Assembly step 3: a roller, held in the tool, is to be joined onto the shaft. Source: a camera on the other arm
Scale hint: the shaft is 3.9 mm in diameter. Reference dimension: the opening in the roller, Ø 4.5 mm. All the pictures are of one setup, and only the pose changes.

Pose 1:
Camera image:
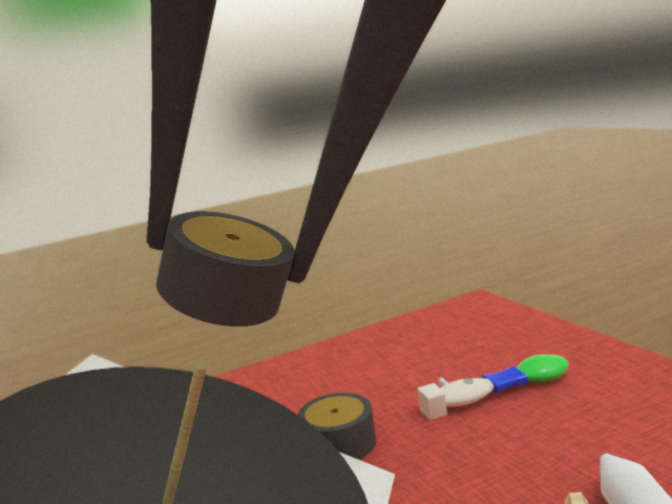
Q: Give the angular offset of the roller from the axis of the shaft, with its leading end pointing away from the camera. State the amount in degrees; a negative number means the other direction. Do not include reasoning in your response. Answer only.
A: 0
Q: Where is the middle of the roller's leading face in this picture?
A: (218, 295)

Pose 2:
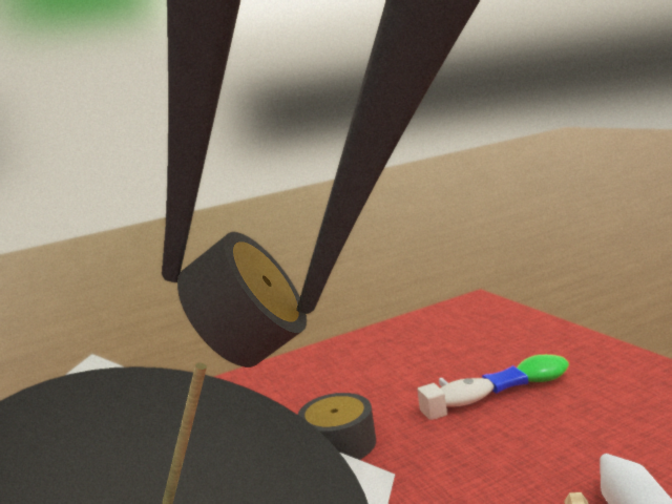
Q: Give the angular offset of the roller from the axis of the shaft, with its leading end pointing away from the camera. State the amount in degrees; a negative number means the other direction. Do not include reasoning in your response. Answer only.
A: 3
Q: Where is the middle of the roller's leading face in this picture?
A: (220, 317)

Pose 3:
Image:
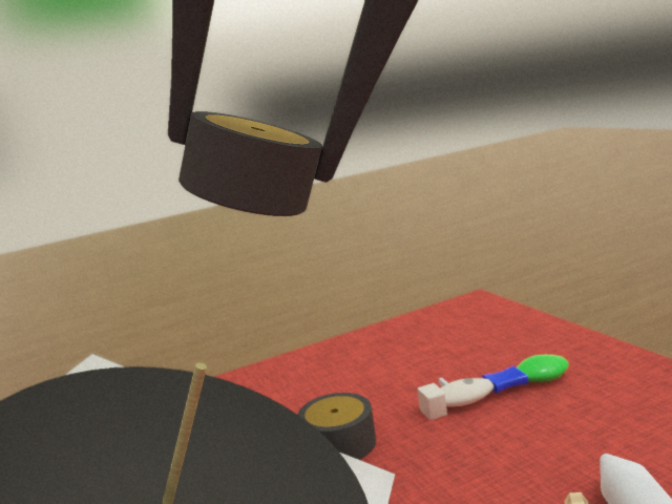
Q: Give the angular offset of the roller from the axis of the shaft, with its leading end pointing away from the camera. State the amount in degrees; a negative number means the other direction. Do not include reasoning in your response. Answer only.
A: -5
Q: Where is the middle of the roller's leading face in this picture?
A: (243, 195)

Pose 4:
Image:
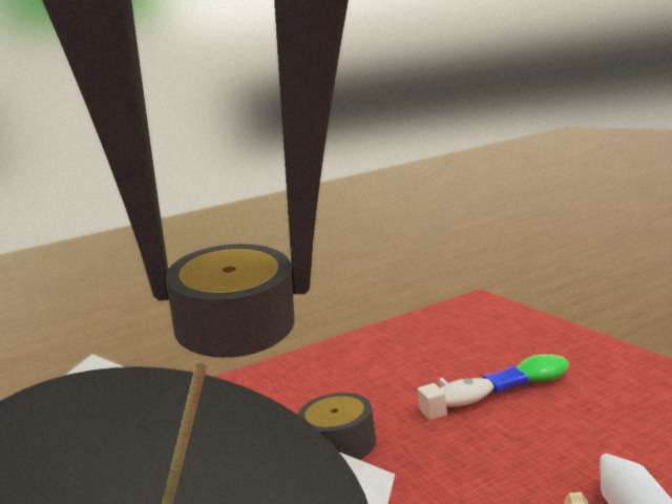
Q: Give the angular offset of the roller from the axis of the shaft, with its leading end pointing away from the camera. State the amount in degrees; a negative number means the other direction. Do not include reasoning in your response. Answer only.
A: 3
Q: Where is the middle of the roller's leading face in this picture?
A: (235, 325)

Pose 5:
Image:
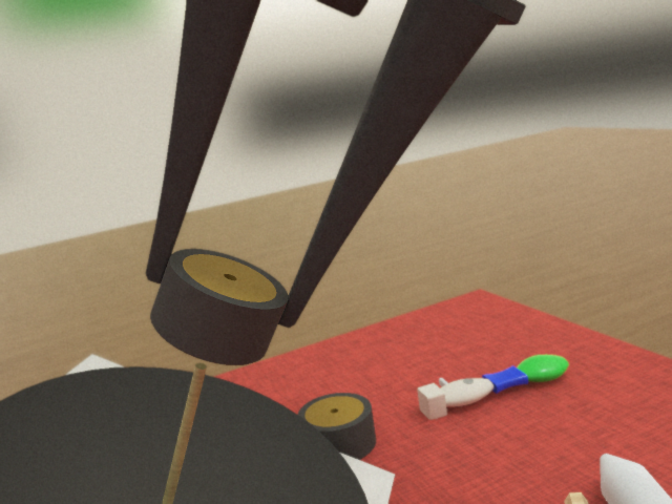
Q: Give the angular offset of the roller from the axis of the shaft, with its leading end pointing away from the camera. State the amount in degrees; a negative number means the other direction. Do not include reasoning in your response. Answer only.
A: -3
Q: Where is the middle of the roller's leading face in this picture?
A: (209, 332)

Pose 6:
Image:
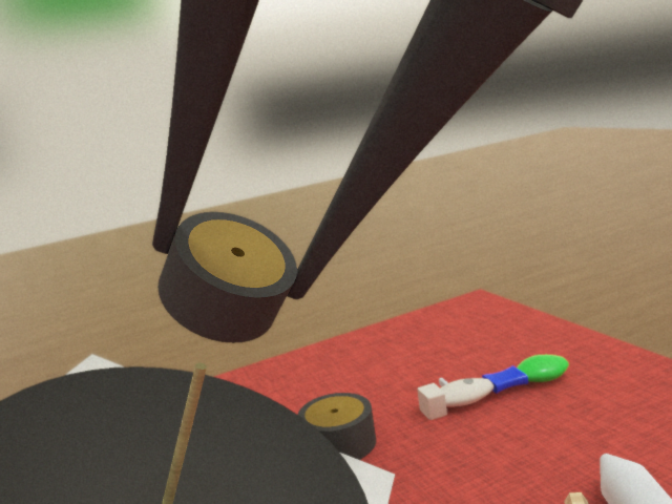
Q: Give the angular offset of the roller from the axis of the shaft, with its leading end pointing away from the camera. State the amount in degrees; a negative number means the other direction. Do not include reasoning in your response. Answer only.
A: 14
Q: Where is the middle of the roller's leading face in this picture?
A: (217, 299)

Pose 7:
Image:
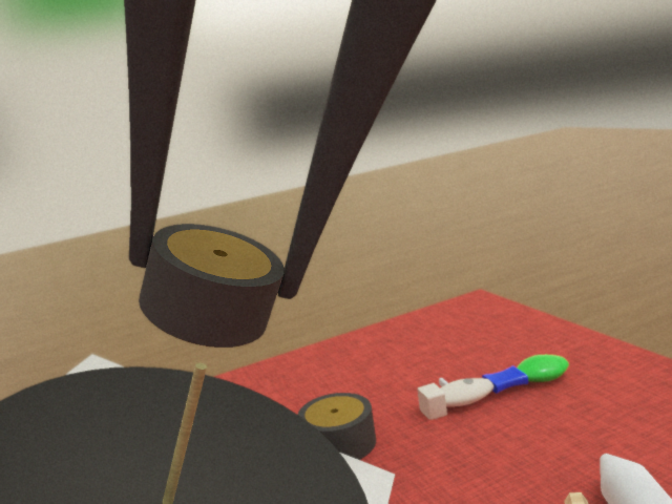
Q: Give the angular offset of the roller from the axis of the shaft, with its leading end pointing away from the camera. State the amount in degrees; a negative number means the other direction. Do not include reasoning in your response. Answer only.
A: 1
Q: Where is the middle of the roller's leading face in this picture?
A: (203, 312)

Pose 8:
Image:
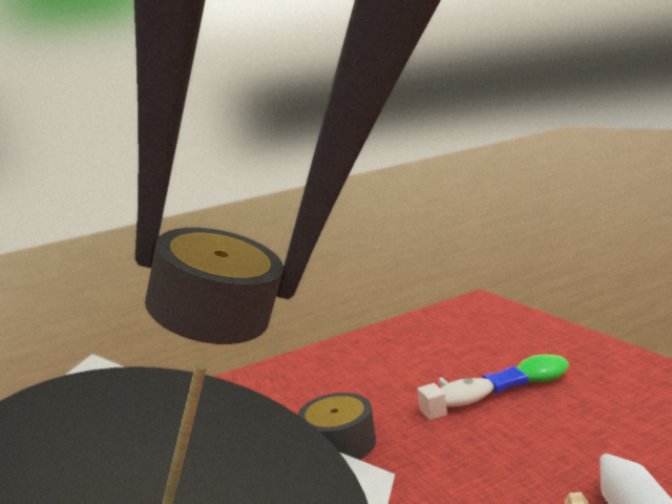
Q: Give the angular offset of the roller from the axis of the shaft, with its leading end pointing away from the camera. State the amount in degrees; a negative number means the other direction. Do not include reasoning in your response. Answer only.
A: 0
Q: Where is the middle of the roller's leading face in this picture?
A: (207, 312)
